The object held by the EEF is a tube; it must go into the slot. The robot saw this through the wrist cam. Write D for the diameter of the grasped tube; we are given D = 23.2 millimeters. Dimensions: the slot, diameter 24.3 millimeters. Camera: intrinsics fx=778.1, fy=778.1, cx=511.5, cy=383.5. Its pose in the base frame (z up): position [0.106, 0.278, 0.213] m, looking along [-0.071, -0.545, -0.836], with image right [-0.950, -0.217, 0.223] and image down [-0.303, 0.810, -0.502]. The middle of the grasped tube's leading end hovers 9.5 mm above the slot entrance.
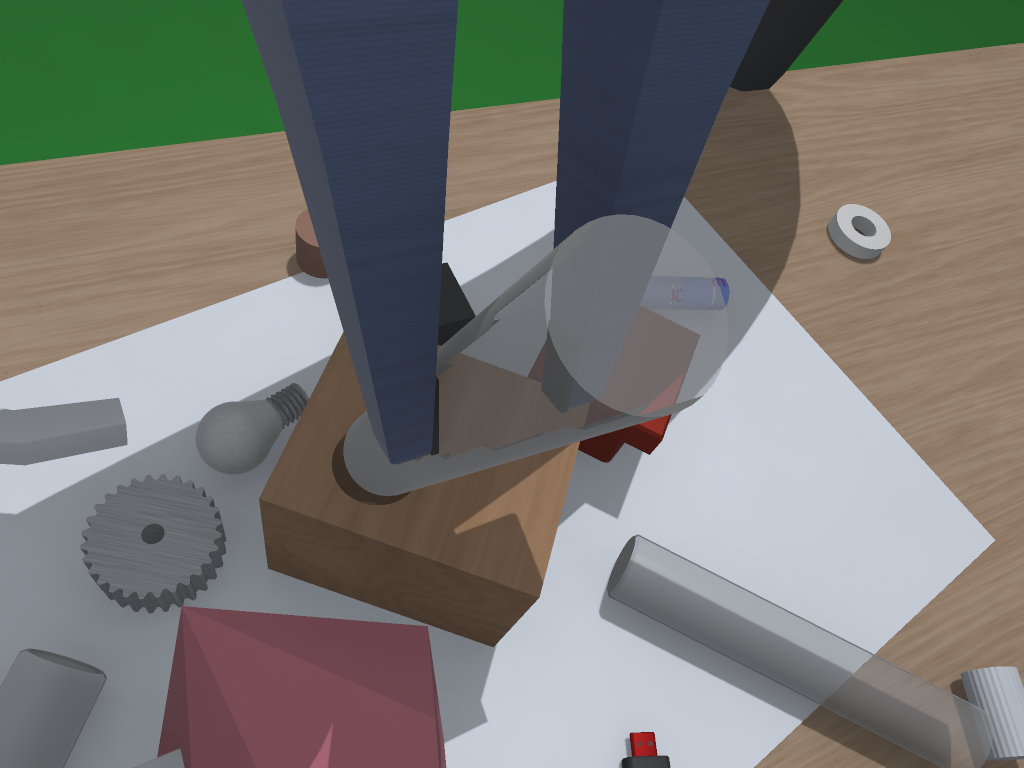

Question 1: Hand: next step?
Tilt the tube's tail end 11 degrees left and 17 degrees away from the camera, pivoting on its lower end. Move the tube 1.9 mm left and 0.7 mm away from the camera. Then slide it straight in.
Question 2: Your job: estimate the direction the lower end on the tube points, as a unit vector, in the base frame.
[0.22, -0.26, -0.94]
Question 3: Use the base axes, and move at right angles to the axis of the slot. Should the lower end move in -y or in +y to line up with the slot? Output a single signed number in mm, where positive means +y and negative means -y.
-0.4
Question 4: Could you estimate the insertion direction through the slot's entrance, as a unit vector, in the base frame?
[0.00, 0.00, -1.00]
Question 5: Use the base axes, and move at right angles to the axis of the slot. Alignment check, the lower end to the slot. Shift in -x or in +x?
+x
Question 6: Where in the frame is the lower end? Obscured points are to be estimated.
[387, 451]
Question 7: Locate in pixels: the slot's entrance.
[377, 463]
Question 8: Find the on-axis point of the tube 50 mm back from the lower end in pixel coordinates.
[441, 422]
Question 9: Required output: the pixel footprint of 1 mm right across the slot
3.7
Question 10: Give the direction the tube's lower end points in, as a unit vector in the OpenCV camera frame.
[-0.36, 0.20, 0.91]
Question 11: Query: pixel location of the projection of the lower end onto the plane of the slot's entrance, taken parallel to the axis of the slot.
[384, 466]
